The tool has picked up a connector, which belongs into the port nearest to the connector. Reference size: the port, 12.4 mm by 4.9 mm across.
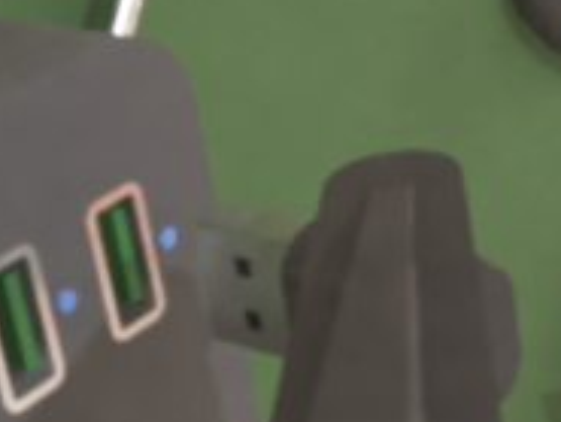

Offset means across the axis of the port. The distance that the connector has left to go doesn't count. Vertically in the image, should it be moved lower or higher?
Lower
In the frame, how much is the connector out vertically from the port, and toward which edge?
1.4 mm, toward the top edge
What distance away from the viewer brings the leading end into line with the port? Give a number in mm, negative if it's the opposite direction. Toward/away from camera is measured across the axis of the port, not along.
-0.3
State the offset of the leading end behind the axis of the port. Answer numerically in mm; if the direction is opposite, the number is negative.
0.3
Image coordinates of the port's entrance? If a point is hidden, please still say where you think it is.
(126, 261)
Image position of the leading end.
(218, 270)
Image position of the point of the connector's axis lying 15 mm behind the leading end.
(346, 302)
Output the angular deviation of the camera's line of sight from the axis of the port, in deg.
45
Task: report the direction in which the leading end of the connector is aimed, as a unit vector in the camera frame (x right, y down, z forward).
[-0.80, -0.09, 0.60]
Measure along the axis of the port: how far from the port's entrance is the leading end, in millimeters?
11.2 mm
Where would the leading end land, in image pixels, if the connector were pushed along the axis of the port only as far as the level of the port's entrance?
(133, 248)
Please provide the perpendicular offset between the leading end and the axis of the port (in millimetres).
1.4
